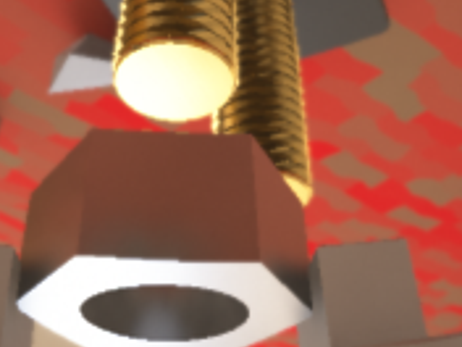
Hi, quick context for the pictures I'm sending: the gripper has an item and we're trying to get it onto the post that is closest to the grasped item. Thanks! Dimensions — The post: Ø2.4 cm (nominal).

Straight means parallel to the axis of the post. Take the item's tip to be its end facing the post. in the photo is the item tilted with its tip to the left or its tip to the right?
left
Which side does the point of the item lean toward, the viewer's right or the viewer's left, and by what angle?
The viewer's left, 2°
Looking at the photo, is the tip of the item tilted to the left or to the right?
To the left.
